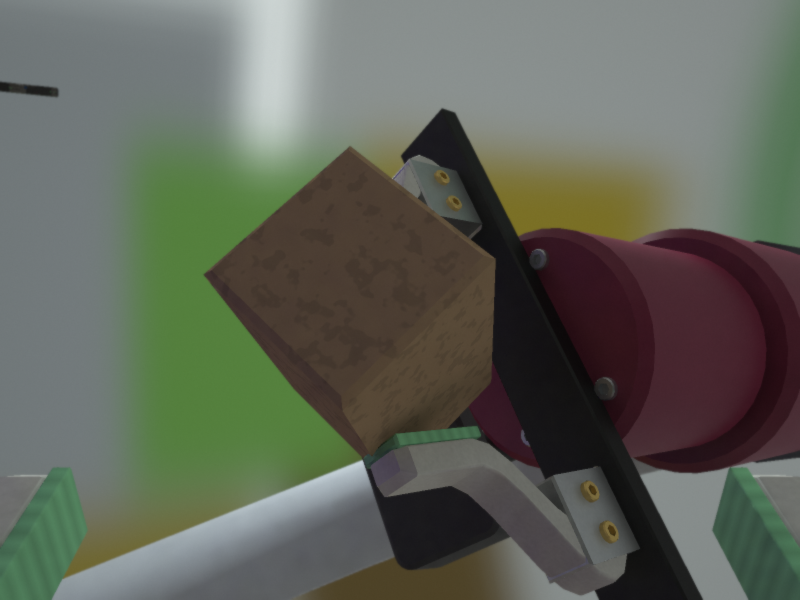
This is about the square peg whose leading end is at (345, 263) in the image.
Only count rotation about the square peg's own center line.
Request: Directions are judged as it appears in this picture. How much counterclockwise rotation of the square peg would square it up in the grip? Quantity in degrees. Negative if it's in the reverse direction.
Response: -25.7

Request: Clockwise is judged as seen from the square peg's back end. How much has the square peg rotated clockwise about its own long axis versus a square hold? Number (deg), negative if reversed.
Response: 25.7

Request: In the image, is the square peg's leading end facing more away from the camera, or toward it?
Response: toward

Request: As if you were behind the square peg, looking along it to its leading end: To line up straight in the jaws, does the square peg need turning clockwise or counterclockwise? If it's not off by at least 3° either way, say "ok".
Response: counterclockwise
